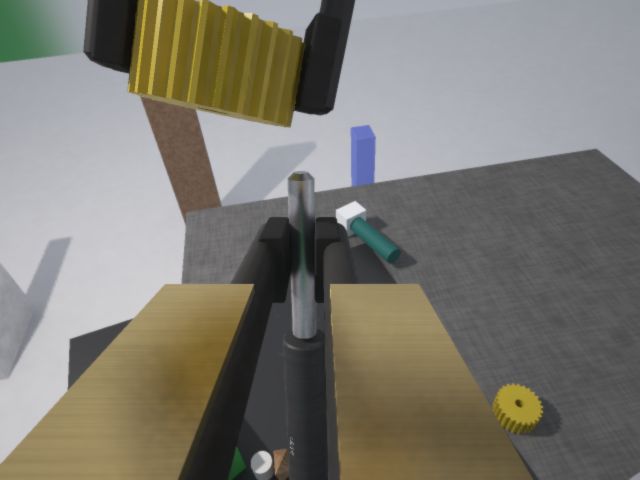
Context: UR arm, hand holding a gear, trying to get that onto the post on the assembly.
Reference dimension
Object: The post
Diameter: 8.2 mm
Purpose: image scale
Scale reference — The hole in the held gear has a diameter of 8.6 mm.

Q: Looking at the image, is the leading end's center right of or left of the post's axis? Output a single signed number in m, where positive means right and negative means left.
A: -0.0242

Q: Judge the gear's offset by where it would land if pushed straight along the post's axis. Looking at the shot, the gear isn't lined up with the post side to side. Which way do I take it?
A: Right

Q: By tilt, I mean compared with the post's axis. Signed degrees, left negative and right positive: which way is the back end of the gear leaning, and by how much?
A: +13°

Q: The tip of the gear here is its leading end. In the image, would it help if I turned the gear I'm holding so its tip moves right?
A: Yes

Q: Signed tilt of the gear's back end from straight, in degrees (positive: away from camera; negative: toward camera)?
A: +6°

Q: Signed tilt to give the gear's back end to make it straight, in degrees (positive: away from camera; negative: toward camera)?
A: -6°

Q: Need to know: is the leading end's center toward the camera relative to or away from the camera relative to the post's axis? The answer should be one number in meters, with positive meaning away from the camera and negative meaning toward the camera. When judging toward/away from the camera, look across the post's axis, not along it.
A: -0.0008

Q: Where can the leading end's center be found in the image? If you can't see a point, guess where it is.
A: (213,111)

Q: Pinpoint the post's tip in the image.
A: (300,172)

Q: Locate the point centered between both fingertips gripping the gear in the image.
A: (216,90)

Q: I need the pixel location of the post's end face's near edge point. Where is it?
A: (301,173)

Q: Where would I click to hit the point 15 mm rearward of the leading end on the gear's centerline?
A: (221,55)

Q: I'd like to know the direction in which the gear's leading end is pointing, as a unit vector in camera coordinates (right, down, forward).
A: [-0.20, 0.96, 0.20]

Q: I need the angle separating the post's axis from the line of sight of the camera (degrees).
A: 80

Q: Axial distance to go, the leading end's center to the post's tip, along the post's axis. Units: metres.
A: 0.0183 m

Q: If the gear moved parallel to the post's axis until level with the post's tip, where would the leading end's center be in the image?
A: (218,175)
